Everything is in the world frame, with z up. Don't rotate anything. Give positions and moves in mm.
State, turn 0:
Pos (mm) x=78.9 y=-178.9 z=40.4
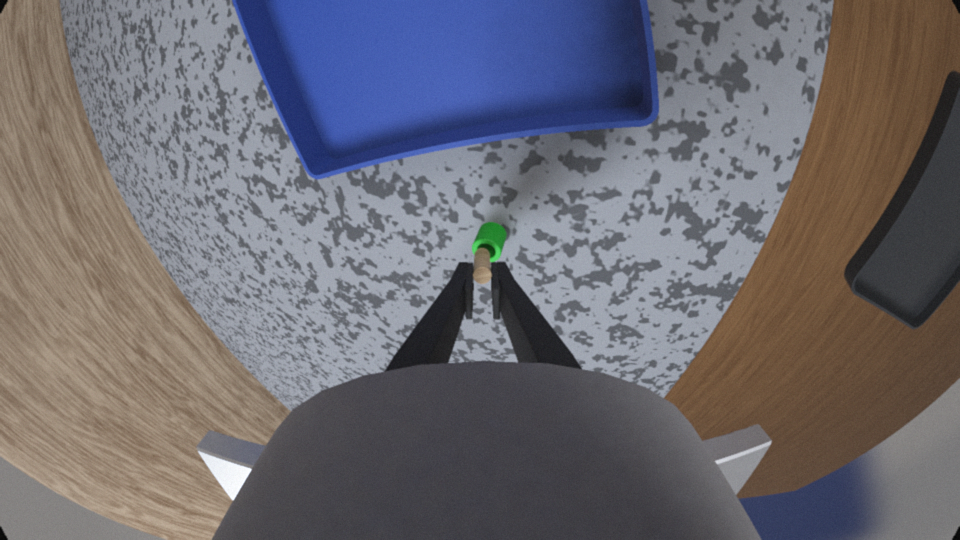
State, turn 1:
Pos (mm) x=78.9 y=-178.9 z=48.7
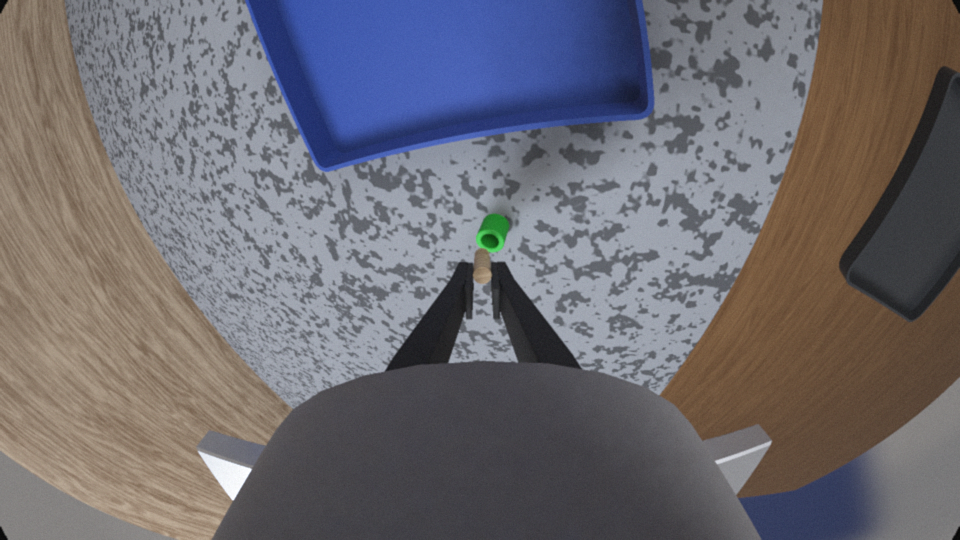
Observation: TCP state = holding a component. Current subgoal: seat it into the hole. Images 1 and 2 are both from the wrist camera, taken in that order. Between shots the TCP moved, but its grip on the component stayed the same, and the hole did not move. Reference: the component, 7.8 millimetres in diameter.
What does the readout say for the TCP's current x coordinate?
78.9
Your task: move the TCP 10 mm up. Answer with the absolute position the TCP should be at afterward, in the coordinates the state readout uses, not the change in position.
x=78.9 y=-178.9 z=58.7
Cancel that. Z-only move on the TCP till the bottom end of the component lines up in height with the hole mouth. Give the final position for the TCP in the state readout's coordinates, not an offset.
x=78.9 y=-178.9 z=37.2
